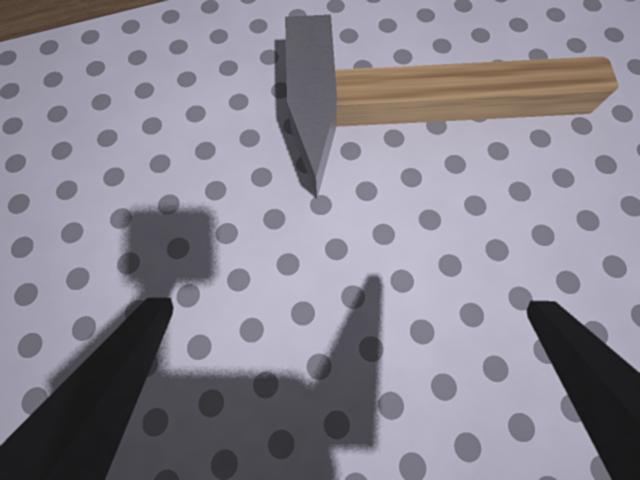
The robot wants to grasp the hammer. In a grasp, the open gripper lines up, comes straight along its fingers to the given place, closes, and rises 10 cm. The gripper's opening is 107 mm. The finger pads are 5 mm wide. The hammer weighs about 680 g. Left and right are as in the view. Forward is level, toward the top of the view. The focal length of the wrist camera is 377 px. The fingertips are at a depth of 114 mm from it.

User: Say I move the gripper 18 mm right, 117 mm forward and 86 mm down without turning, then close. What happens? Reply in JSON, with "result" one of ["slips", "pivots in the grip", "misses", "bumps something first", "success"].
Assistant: {"result": "pivots in the grip"}

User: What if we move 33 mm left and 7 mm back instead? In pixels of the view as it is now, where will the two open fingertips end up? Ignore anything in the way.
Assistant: (61, 325) and (420, 328)

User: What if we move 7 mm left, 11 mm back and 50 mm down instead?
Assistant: (199, 345) and (455, 348)
